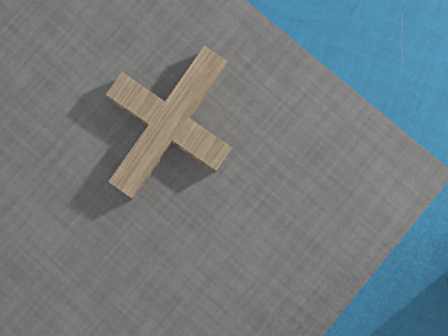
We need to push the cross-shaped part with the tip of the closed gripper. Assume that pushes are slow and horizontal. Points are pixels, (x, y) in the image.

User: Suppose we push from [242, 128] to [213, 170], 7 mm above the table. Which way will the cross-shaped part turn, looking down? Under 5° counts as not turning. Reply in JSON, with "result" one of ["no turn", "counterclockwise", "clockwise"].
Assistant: {"result": "clockwise"}
